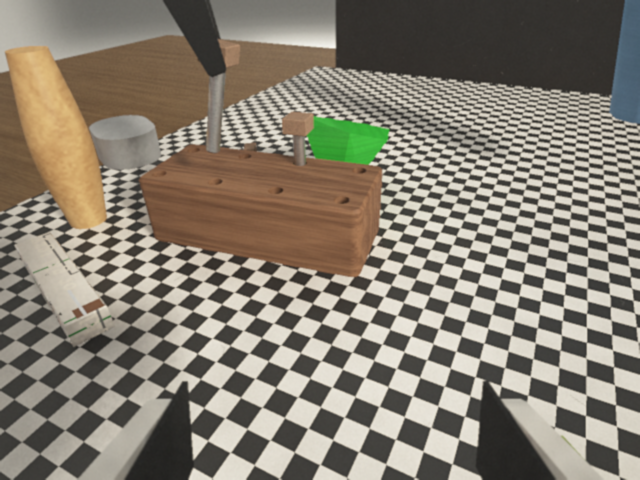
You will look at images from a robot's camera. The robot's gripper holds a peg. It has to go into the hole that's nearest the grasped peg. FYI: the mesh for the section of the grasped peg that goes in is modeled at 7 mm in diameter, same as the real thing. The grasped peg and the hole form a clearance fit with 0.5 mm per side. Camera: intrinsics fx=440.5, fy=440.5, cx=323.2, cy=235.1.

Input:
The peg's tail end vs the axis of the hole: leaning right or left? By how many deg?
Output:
right, 11.8°

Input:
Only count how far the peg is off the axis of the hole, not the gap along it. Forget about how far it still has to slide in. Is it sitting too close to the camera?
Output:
Yes

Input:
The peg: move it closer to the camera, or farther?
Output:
Farther

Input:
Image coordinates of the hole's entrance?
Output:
[215, 181]

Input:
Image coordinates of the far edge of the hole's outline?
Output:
[214, 178]

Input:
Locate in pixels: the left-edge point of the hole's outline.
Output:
[207, 182]

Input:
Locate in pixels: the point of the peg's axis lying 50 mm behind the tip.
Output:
[219, 46]

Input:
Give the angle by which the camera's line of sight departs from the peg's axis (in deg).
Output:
66.7°

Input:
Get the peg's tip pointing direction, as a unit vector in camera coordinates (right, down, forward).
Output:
[-0.19, 0.83, 0.52]

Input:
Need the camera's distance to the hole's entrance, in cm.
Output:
24.6 cm

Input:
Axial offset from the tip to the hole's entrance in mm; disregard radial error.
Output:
20 mm

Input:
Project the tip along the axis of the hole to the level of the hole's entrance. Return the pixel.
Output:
[218, 186]

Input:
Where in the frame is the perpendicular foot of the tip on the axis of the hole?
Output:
[209, 147]
